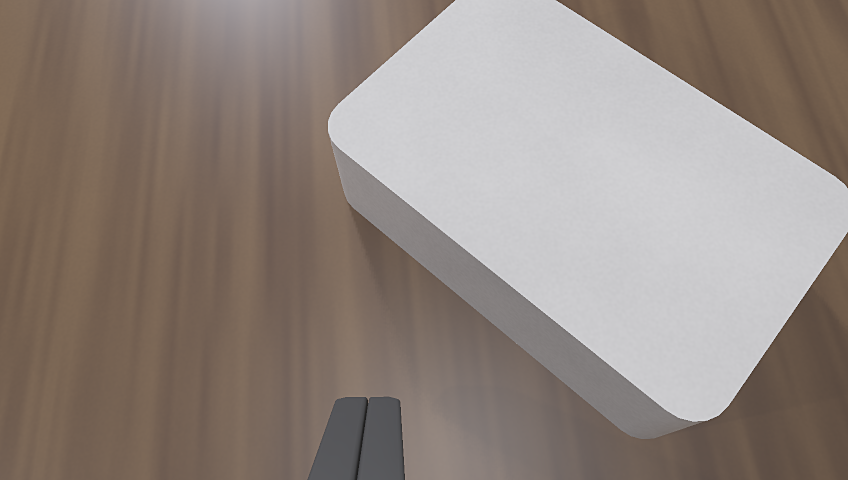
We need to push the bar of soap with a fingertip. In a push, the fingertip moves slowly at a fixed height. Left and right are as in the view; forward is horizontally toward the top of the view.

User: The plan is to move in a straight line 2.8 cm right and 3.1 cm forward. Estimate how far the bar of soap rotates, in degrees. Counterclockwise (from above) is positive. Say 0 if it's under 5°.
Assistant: 0

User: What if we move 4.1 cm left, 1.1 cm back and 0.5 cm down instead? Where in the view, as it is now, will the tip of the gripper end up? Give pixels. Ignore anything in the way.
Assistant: (128, 475)
